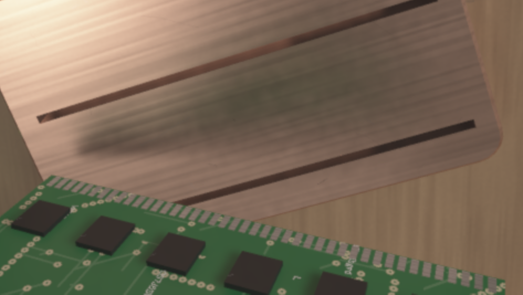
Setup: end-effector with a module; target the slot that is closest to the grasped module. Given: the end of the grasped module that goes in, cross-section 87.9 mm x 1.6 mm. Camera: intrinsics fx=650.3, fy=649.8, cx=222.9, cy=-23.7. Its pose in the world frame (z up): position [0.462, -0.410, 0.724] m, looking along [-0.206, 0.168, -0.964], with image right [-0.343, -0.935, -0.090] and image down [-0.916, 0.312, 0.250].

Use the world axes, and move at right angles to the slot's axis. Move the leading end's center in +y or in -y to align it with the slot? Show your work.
Move right ≈ 4.0 mm, along [-0.38, -0.93, 0.00]
Move away from the camera ≈ 2.7 mm, along [-0.93, 0.38, 0.00]
y: 4.0 × -0.93 + 2.7 × 0.38 = -2.7 mm
Answer: -y
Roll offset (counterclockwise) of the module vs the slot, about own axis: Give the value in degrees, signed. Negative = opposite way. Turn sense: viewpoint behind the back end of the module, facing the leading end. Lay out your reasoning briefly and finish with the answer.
Across its leading end, its midline runs from [60, 179] to [490, 280]
Matched to the slot, that would run from [74, 240] to [482, 200]
So it's rolled about 20° clockwise
Answer: -20
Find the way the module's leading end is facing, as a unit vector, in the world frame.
[-0.11, -0.27, -0.96]
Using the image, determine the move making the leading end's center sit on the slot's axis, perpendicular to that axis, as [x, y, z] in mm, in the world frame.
[-4.1, -2.7, 0.0]
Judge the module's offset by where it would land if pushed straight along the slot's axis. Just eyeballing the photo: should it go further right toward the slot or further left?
It should go further right.
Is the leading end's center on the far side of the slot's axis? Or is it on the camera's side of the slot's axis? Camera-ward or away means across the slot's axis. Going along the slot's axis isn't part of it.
Camera's side
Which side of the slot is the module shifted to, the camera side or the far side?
The camera side, 2.7 mm.
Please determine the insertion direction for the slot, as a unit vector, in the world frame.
[0.00, 0.00, -1.00]
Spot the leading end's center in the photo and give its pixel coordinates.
[248, 223]
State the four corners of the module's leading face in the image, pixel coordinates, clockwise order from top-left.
[60, 176], [490, 275], [489, 284], [61, 183]
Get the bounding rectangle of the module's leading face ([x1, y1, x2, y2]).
[60, 176, 490, 284]
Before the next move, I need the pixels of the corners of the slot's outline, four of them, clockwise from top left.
[93, 223], [465, 121], [467, 129], [96, 230]
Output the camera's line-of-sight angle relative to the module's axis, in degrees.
39°
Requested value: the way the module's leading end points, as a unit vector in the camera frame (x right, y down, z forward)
[0.37, -0.22, 0.90]
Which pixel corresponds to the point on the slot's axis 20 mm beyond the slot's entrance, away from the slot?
[269, 237]
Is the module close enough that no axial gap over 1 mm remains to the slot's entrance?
No
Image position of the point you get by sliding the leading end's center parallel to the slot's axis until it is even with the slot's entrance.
[253, 166]
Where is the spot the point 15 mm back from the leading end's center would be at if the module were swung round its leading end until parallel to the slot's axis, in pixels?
[243, 279]
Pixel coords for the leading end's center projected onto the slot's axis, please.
[269, 238]
